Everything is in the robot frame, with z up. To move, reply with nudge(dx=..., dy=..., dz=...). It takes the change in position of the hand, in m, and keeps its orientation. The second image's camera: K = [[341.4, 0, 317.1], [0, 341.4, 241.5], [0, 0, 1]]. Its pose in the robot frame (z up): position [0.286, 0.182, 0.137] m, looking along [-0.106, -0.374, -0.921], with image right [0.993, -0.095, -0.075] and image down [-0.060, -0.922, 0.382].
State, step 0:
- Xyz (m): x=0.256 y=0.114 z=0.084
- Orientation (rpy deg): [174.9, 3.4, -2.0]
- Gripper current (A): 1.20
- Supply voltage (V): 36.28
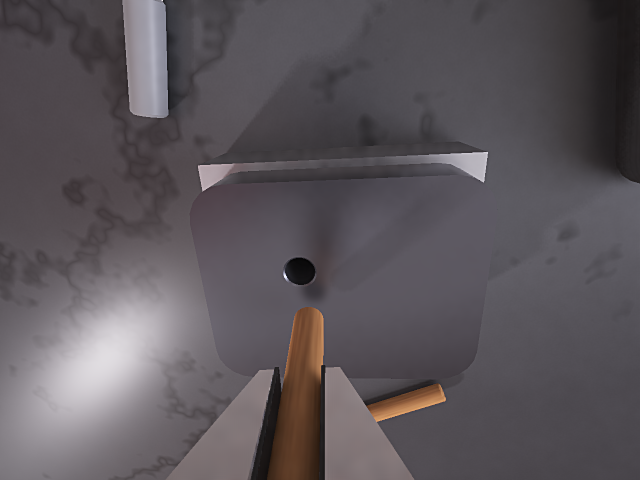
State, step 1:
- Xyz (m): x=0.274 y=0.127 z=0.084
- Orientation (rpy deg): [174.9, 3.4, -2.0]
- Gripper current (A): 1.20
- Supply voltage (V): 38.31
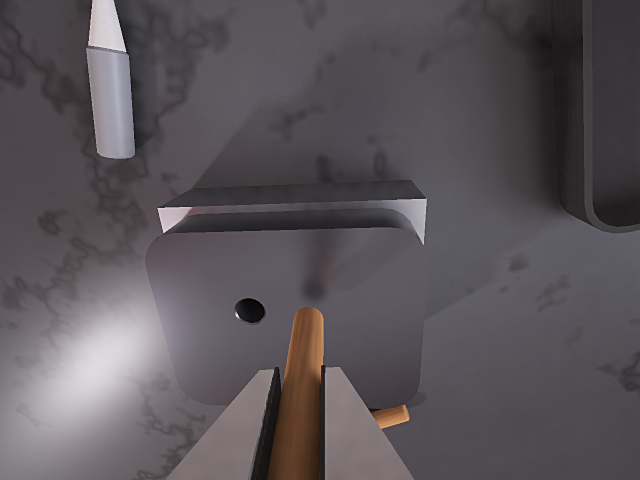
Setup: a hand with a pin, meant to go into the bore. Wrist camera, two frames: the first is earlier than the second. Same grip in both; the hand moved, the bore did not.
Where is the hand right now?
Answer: x=0.274 y=0.127 z=0.084

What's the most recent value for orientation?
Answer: [174.9, 3.4, -2.0]

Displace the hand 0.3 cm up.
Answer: nudge(dx=0.000, dy=0.000, dz=0.003)

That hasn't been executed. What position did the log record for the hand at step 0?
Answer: x=0.256 y=0.114 z=0.084
